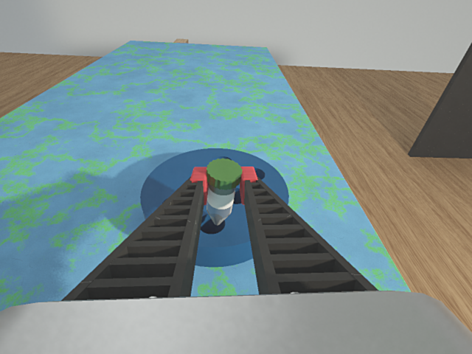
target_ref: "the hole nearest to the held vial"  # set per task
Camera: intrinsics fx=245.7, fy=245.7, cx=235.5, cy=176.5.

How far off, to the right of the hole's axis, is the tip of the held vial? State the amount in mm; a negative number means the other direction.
4
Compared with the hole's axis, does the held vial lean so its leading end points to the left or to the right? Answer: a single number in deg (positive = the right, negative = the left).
-5
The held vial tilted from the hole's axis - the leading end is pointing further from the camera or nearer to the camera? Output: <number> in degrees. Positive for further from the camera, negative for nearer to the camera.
3
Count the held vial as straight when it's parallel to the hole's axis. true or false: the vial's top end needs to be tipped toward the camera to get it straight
false
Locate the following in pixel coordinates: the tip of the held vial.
(216, 222)
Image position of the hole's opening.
(211, 223)
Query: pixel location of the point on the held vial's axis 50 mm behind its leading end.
(223, 178)
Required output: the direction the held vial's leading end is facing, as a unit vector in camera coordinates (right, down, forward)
[-0.14, 0.74, 0.65]
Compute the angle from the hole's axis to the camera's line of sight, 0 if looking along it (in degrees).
41°
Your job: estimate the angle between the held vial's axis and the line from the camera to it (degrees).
38°
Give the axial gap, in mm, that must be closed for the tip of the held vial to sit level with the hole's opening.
0 mm
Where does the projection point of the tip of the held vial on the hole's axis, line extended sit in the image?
(211, 223)
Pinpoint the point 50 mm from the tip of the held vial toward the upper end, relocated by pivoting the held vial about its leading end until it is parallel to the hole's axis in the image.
(217, 175)
